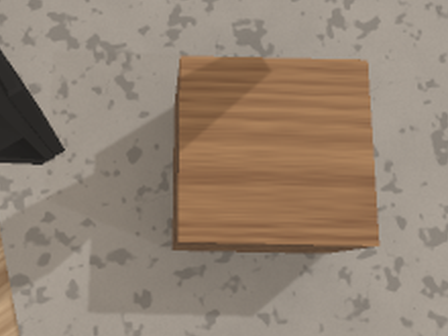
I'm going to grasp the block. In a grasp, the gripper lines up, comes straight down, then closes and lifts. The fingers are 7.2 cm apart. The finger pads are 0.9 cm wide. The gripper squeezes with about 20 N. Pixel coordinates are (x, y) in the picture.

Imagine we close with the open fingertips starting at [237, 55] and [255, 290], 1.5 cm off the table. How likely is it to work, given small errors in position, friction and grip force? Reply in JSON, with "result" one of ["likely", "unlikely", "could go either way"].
{"result": "likely"}
